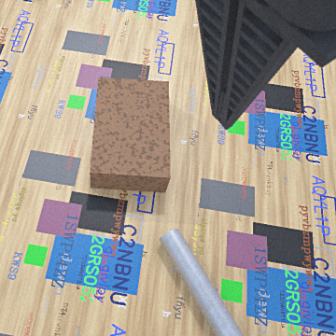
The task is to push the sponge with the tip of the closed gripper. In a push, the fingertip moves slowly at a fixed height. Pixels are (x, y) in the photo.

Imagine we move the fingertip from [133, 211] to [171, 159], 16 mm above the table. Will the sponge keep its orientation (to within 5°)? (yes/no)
no
